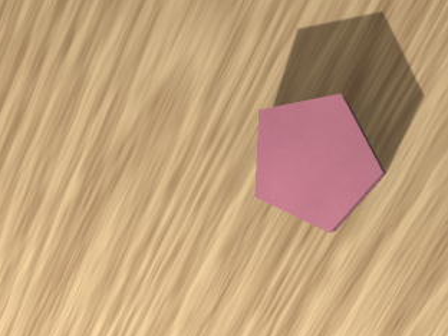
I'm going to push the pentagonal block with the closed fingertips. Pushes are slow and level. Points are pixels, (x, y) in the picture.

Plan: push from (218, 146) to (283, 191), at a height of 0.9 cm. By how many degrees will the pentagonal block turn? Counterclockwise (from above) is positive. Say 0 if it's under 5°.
26
